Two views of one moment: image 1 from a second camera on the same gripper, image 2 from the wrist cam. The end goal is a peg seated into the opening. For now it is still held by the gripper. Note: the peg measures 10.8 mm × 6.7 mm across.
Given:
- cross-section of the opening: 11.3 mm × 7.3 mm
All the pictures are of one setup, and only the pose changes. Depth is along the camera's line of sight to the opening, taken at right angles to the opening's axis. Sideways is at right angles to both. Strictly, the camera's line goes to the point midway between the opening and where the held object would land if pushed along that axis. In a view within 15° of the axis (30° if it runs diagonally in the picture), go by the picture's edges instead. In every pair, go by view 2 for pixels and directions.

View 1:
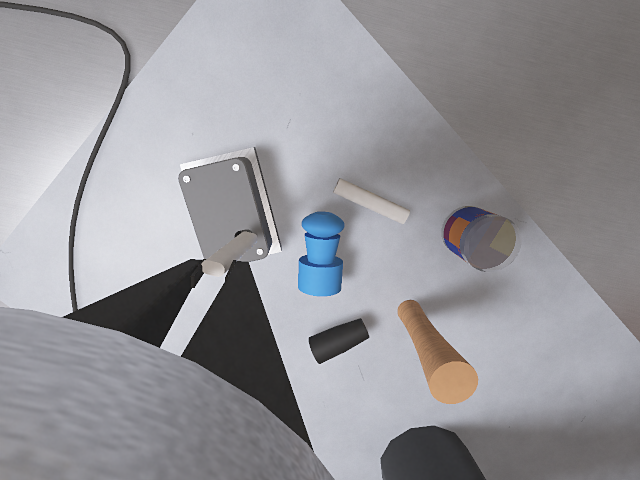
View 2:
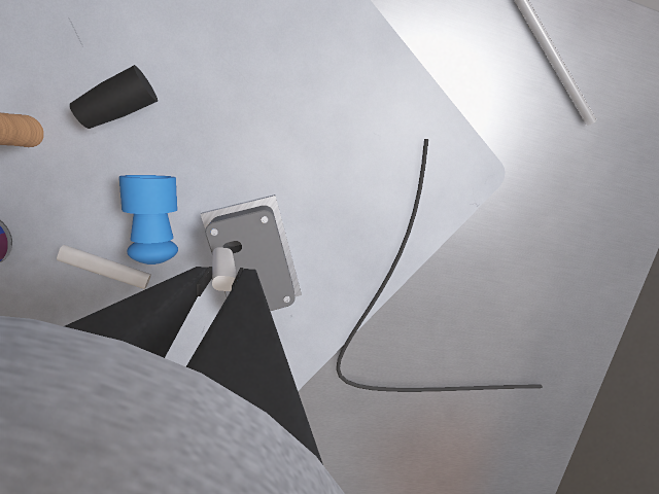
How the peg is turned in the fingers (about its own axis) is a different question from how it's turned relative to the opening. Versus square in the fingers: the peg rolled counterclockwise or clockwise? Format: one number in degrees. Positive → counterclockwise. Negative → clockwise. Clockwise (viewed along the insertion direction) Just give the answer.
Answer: -7.2

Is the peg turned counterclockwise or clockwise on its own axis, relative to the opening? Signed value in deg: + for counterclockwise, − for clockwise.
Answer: -24.5

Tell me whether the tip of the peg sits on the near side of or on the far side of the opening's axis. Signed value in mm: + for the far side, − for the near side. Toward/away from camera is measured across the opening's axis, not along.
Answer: +2.9
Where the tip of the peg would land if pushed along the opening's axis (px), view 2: (224, 249)
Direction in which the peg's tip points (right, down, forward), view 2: [-0.29, -0.23, 0.93]
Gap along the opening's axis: 8.9 mm

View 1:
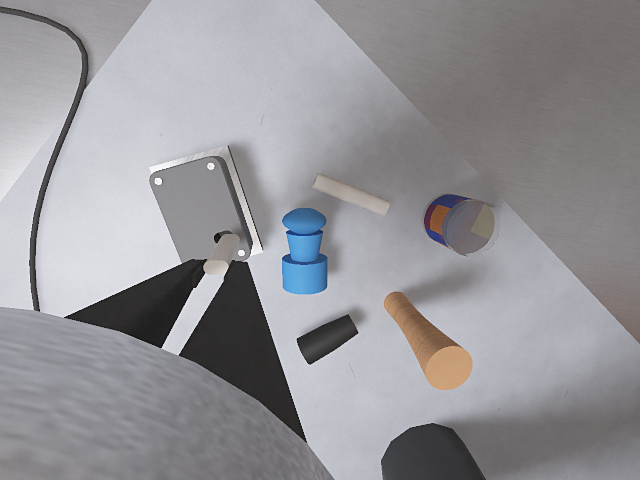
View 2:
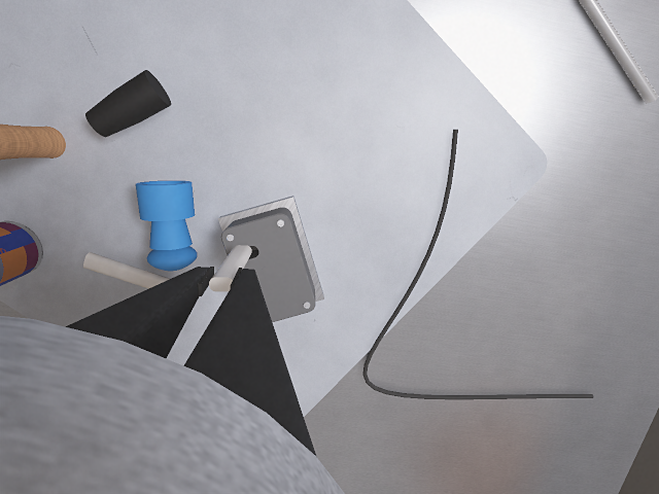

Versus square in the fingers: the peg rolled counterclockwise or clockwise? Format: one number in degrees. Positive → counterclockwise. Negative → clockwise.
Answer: +2.9

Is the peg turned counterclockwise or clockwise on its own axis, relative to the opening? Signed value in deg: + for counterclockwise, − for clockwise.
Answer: -16.9
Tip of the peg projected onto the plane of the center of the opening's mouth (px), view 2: (242, 250)
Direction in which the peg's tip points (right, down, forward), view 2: [-0.06, -0.26, 0.96]
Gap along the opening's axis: 0.2 mm

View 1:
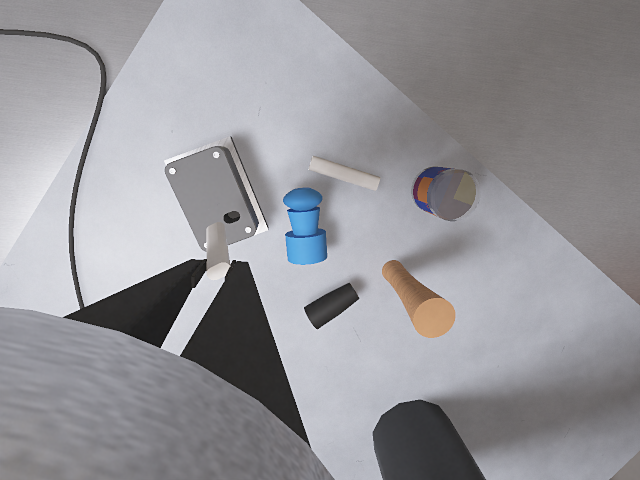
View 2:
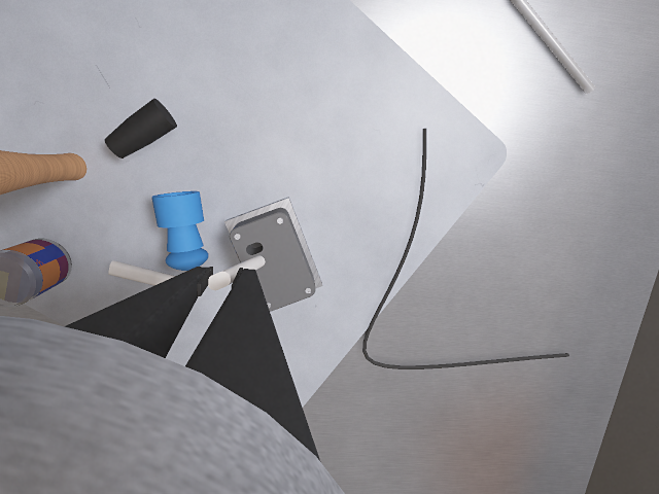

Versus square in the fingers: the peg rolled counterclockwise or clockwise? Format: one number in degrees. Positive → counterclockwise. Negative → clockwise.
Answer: +27.7

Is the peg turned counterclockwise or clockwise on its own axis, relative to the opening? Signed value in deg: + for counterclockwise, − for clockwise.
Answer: +4.4

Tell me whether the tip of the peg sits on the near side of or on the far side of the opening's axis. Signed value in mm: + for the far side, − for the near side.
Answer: -1.9
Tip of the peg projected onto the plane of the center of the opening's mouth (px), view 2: (261, 248)
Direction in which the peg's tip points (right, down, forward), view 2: [0.10, -0.10, 0.99]
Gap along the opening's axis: 33.2 mm

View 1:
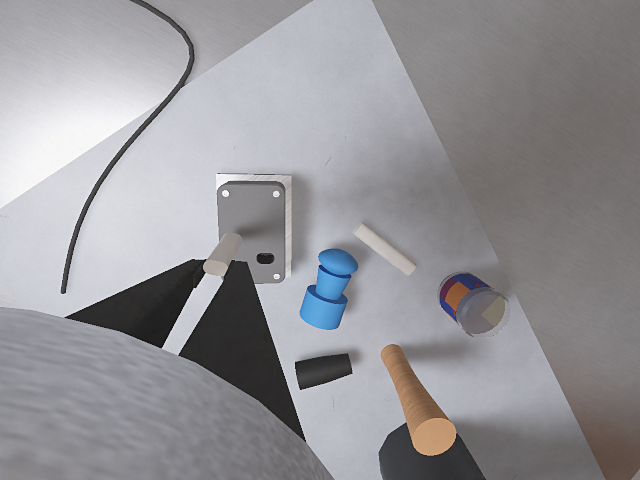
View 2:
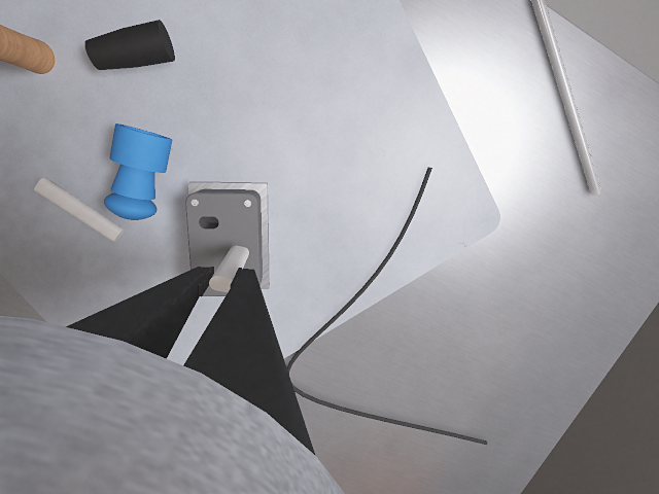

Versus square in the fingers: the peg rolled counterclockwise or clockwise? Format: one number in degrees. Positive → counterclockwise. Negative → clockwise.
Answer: -9.6

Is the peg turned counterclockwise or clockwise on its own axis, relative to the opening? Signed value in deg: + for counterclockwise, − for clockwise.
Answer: -12.5

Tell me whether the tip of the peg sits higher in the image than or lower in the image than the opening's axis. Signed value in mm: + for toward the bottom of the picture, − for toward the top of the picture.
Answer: +15.5
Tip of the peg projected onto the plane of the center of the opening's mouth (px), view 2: (241, 247)
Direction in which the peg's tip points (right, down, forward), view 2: [-0.09, -0.25, 0.96]
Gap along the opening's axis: 9.1 mm

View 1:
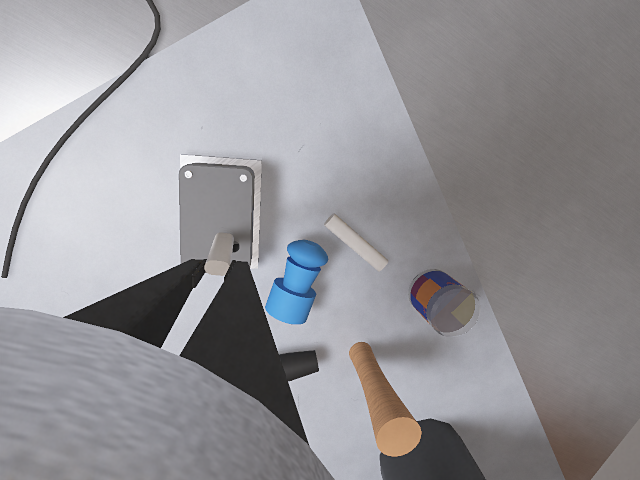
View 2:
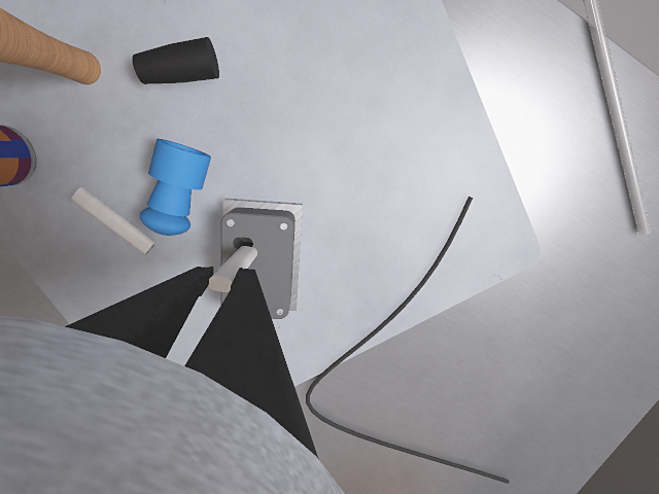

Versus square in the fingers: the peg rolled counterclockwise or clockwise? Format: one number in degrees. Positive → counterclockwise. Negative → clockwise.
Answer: -6.3

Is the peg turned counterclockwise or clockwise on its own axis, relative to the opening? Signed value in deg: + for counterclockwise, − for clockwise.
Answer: -6.3

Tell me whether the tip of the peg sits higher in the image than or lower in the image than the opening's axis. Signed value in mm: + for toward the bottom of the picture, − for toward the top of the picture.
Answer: +5.0
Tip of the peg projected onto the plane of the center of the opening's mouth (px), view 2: (248, 251)
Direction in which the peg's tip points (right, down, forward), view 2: [0.01, -0.25, 0.97]
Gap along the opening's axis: 0.4 mm
